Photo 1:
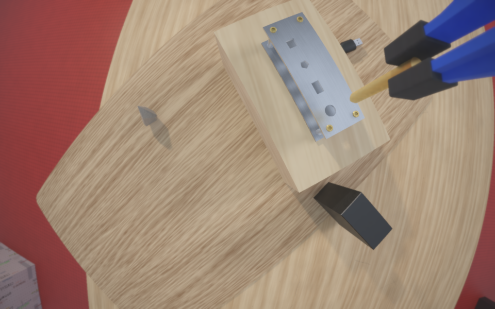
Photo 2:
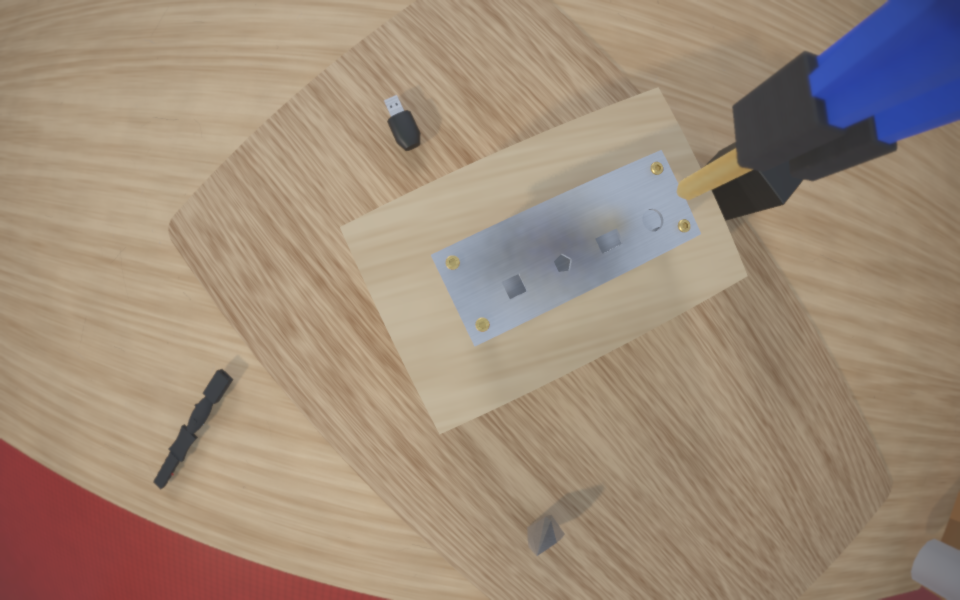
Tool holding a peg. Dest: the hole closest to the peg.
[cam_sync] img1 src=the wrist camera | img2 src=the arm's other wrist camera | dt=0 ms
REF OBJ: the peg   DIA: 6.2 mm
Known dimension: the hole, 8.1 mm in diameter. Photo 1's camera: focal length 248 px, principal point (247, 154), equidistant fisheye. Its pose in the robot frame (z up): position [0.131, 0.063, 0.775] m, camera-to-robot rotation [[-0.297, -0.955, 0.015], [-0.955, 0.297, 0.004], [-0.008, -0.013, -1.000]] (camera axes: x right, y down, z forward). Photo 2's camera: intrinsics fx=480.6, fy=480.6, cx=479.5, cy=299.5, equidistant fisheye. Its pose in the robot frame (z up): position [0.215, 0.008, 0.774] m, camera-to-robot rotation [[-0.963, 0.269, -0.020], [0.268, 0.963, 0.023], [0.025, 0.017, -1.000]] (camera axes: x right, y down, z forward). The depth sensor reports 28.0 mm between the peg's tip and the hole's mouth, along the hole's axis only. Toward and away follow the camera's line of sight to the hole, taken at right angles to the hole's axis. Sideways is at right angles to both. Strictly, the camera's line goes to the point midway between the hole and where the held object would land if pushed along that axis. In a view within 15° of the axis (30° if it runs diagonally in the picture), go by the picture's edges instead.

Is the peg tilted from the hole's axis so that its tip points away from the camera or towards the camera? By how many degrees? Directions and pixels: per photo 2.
0.8° towards
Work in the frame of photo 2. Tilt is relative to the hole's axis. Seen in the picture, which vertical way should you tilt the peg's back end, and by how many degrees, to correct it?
Down, 1.6°
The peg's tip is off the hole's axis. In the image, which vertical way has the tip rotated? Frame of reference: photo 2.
Down
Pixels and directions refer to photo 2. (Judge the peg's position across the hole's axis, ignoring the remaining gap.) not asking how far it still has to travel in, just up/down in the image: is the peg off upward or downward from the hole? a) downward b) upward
b
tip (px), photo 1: (352, 99)
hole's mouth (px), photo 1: (330, 110)
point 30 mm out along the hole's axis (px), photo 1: (346, 101)
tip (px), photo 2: (681, 192)
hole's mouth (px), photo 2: (653, 220)
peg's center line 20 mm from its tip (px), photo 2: (713, 175)
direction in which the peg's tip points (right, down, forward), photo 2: [-0.03, 0.01, 1.00]
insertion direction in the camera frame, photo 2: [-0.03, -0.02, 1.00]
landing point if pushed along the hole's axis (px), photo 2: (648, 207)
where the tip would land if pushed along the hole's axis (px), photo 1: (336, 108)
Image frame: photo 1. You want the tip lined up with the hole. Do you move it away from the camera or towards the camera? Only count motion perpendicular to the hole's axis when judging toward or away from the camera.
towards
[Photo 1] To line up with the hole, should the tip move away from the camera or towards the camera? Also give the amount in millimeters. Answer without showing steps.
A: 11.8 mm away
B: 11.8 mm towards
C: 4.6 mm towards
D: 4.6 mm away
C
